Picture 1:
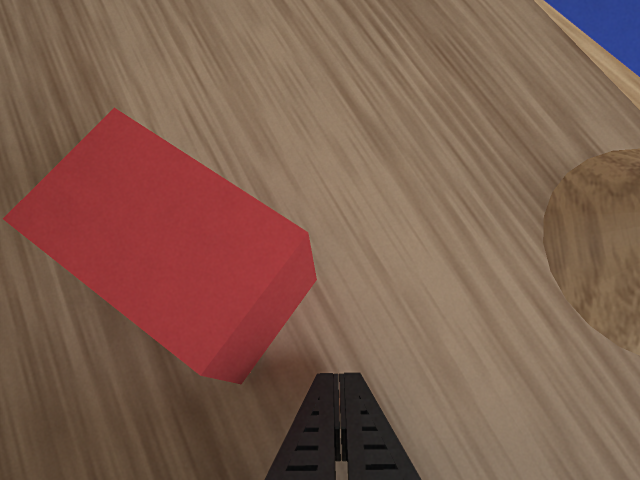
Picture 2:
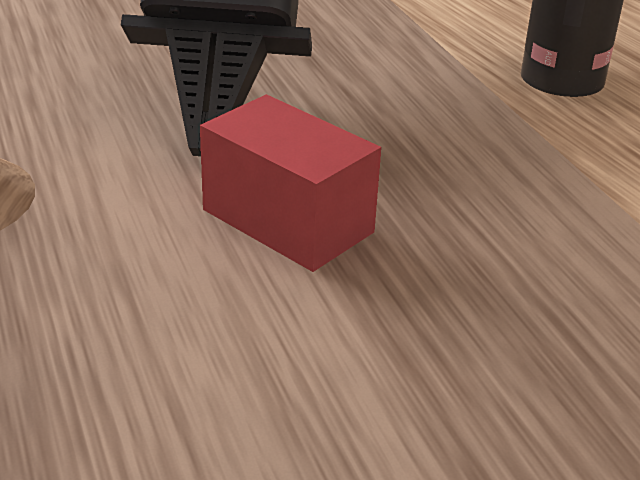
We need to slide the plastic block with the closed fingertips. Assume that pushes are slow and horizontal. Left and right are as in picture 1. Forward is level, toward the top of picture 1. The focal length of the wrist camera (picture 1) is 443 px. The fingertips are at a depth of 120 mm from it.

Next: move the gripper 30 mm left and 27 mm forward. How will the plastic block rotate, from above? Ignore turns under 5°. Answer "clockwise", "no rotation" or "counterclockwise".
no rotation

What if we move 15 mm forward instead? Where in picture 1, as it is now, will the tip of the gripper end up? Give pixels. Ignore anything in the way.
(338, 334)
